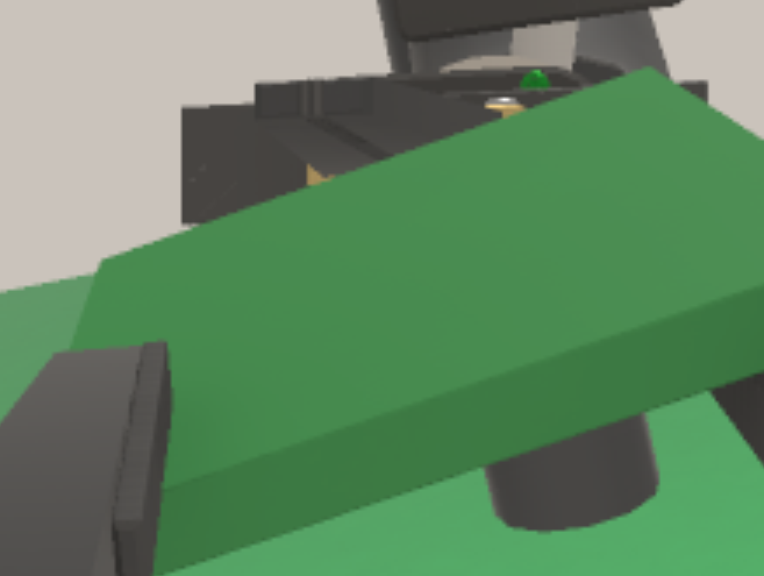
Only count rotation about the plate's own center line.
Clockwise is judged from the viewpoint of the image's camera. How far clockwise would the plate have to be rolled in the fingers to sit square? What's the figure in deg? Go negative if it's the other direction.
15.2

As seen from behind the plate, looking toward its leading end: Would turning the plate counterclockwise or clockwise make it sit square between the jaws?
Clockwise

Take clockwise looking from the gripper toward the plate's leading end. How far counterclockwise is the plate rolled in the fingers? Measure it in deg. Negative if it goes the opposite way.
15.2

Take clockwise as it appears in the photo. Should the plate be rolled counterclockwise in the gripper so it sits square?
No

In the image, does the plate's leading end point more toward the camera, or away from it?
Away
